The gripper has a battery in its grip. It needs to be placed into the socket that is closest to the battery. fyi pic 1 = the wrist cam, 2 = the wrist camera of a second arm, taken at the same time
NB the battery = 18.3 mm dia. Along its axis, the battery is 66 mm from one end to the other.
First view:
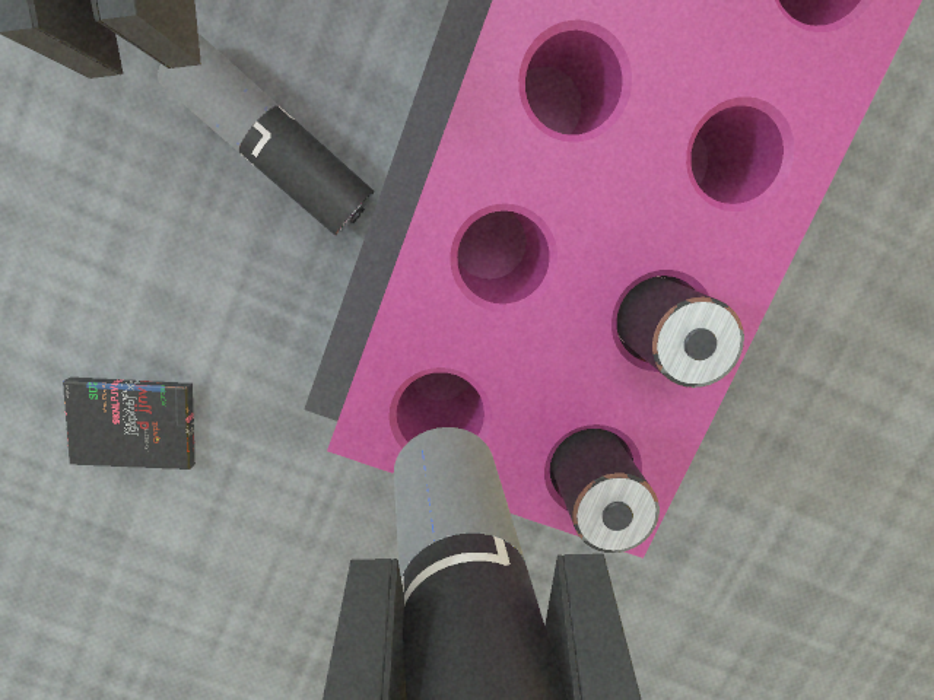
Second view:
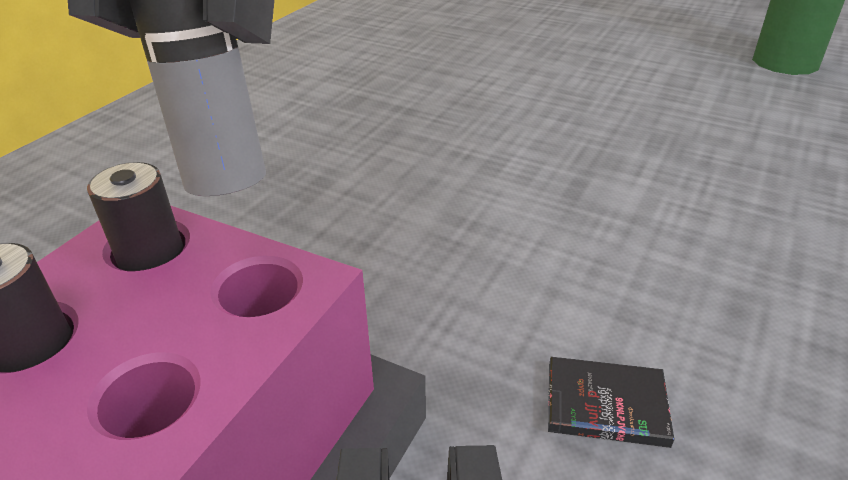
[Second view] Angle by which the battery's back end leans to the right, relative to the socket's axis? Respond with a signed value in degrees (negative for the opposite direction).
-0.7

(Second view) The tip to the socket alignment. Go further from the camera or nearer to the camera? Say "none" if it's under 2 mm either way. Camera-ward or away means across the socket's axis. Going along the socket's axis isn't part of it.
none

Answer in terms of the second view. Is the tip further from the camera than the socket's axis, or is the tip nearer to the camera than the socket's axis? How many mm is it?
nearer, 1.3 mm

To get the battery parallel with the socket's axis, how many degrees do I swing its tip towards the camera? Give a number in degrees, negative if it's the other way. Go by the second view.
-11.5

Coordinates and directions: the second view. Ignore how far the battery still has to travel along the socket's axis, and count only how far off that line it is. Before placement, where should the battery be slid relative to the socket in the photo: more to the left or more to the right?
It should be slid more to the right.
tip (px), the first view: (444, 469)
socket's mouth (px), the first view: (440, 416)
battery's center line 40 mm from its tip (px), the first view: (476, 649)
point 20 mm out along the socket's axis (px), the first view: (440, 450)
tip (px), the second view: (225, 180)
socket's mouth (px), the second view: (257, 284)
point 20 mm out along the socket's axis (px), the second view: (242, 223)
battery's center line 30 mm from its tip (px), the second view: (191, 45)
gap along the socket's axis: 33.5 mm
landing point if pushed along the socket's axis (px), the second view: (252, 289)
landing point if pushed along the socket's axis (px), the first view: (443, 409)

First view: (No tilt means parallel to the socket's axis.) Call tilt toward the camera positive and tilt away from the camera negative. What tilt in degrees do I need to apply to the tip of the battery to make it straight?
-10.1°

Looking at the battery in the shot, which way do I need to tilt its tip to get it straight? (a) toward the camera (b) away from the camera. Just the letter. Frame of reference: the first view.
b
